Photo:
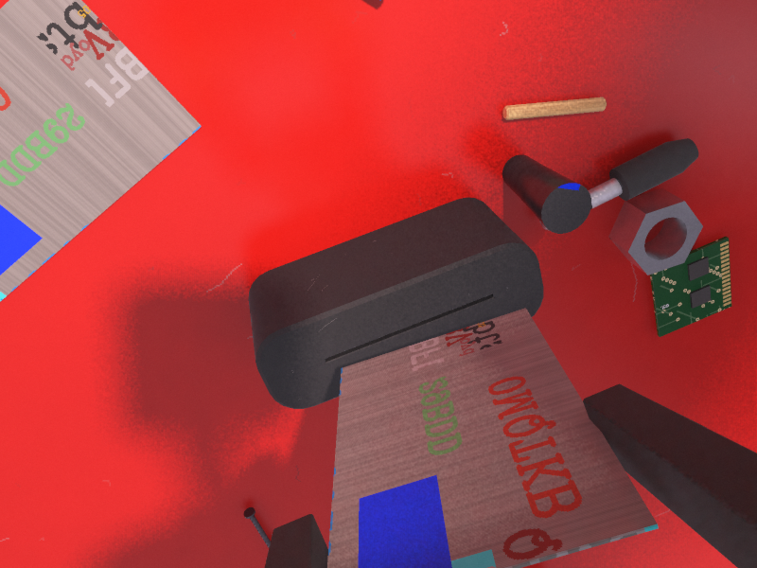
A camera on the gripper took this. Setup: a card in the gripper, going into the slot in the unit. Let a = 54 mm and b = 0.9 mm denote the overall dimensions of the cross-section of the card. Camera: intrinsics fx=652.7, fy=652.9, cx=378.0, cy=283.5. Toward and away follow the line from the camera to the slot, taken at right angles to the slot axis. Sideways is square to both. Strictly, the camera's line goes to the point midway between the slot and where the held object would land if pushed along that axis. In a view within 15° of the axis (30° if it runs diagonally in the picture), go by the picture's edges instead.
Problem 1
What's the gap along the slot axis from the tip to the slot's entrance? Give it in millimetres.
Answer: 14.3 mm
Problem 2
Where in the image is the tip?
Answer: [432, 339]
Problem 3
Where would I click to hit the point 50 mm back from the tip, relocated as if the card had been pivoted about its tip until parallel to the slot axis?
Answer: [502, 465]
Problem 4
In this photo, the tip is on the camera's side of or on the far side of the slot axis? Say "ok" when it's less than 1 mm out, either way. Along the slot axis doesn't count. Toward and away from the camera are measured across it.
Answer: Camera's side
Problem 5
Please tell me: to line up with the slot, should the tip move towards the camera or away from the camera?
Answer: Away
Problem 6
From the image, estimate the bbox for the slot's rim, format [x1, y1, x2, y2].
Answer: [328, 295, 490, 361]
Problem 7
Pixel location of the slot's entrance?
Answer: [410, 328]
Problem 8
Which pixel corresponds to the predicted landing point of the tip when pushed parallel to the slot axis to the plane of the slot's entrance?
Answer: [418, 313]
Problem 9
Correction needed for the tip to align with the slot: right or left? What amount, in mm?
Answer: Left, 4.3 mm
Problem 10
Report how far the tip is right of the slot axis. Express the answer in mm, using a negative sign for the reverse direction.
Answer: 4.3
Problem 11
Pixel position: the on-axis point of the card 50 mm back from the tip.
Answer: [456, 442]
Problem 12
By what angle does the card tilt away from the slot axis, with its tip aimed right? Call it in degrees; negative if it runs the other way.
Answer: 7.1
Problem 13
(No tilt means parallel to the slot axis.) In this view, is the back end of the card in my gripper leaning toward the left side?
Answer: Yes
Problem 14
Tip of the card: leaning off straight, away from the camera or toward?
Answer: Away
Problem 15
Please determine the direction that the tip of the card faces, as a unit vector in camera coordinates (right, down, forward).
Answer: [-0.02, -0.35, 0.94]
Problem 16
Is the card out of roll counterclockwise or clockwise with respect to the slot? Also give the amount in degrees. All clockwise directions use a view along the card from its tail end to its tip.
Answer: Counterclockwise, 1.6°
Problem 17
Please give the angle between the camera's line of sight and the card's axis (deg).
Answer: 25.8°
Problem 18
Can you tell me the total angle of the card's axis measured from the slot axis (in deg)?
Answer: 14.4°
